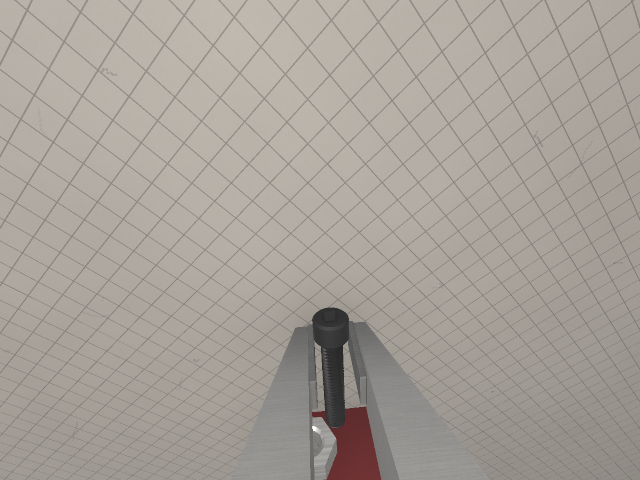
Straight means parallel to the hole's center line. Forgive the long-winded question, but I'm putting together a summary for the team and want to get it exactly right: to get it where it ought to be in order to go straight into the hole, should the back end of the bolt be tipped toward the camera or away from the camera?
Toward
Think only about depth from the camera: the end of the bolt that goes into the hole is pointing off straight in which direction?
Toward the camera
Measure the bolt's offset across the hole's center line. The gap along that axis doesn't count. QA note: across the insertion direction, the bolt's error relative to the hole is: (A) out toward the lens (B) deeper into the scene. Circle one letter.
B
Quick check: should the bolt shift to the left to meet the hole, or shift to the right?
It should shift to the left.
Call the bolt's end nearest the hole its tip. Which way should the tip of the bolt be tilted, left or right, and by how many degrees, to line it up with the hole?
Right, 2 degrees
